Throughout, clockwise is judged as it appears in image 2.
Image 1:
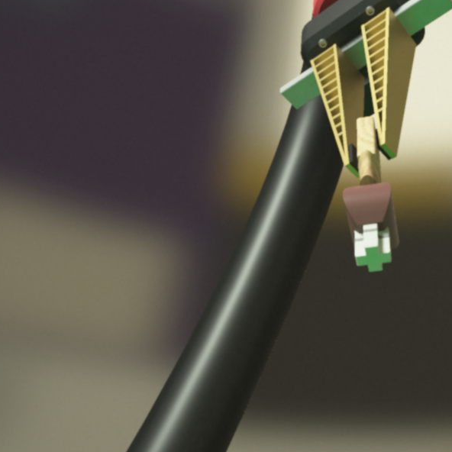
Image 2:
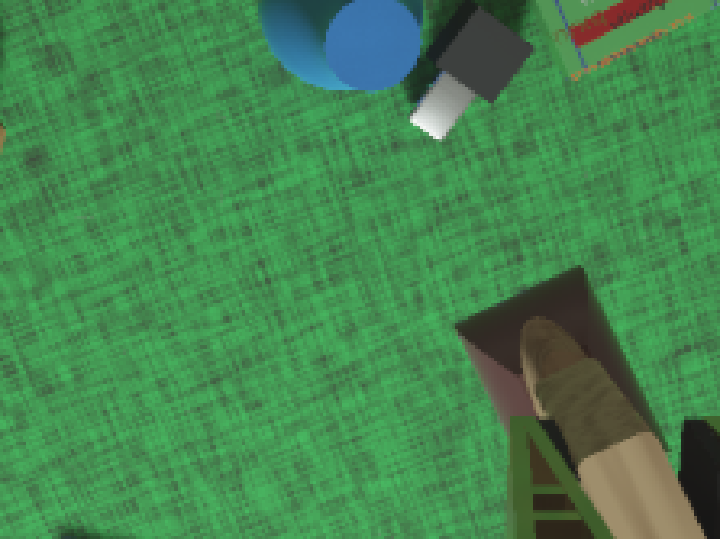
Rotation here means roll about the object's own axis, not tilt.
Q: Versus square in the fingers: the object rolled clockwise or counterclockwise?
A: counterclockwise
